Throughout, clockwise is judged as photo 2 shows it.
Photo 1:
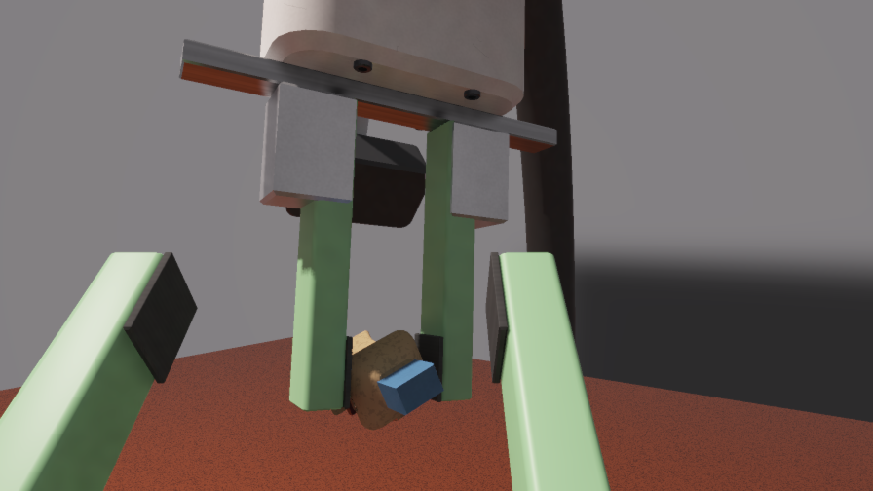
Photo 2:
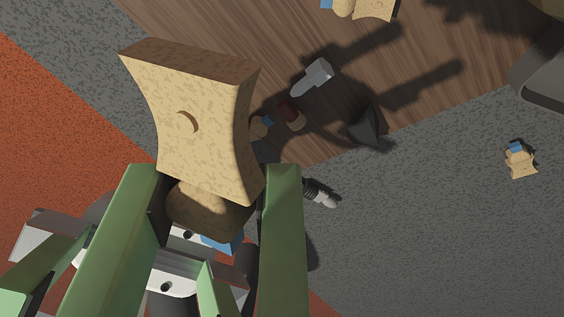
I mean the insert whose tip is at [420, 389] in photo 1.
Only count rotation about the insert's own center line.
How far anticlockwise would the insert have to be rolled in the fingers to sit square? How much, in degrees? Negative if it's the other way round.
+27
